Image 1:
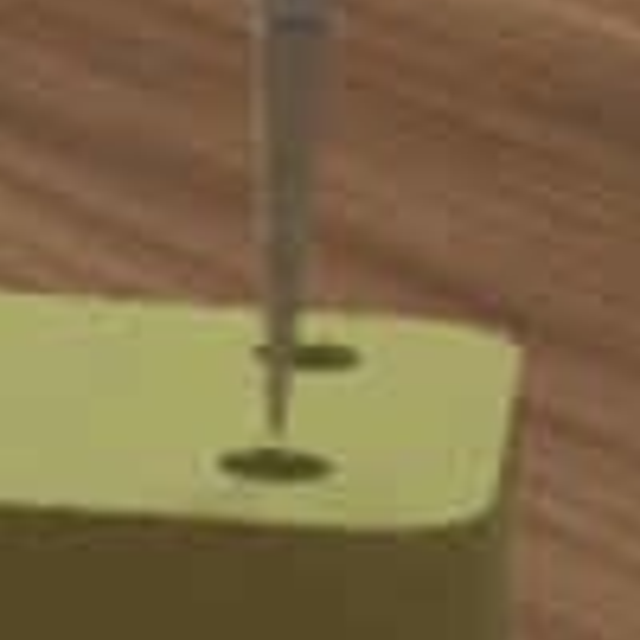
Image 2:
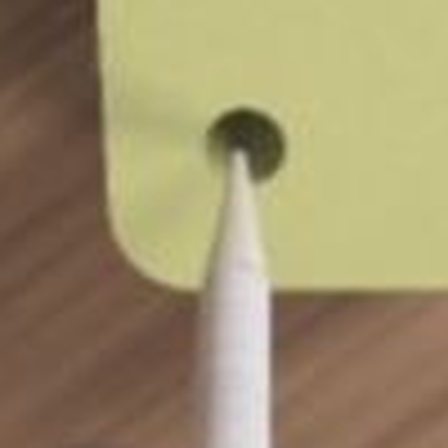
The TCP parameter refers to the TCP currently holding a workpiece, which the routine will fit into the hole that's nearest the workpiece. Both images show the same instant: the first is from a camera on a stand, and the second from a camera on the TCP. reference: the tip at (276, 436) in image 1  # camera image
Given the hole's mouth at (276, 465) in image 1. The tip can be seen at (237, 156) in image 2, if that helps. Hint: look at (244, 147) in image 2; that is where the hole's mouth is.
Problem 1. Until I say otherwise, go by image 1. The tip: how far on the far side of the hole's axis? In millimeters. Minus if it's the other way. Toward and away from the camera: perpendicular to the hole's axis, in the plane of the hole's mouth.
-1

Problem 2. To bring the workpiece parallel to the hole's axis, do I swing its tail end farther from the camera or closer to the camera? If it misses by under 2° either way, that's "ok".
ok

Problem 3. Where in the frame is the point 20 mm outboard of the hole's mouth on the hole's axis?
(287, 216)

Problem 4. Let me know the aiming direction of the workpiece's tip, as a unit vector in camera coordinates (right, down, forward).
[-0.01, 0.97, 0.25]

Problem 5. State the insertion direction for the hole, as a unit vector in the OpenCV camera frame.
[-0.01, 0.97, 0.26]

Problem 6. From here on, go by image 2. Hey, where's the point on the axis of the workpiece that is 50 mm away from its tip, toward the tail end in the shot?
(232, 377)

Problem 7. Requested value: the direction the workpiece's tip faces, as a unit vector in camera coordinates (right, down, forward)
[-0.06, -0.51, 0.86]

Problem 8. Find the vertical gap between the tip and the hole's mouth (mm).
3 mm

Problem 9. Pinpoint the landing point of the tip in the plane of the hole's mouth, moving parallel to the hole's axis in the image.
(238, 146)

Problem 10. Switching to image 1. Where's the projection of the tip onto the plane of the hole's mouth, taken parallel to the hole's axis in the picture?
(274, 468)
